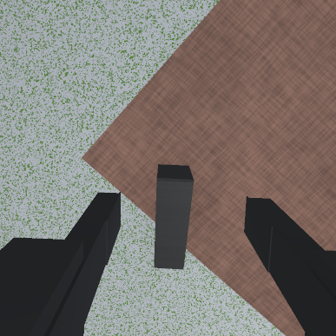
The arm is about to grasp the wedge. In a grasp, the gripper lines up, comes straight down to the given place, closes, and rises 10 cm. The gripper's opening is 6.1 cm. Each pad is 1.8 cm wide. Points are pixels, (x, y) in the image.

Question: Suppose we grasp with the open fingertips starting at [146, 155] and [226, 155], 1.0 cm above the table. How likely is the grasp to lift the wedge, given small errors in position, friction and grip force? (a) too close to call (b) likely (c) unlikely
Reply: c
